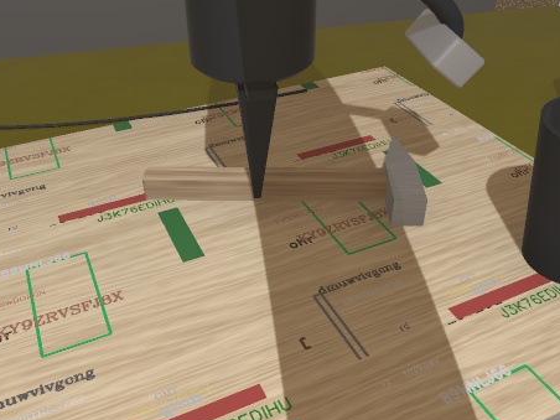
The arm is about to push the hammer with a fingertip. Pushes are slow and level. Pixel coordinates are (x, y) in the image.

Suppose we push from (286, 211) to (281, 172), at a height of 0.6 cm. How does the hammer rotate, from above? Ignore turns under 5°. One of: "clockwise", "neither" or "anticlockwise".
clockwise
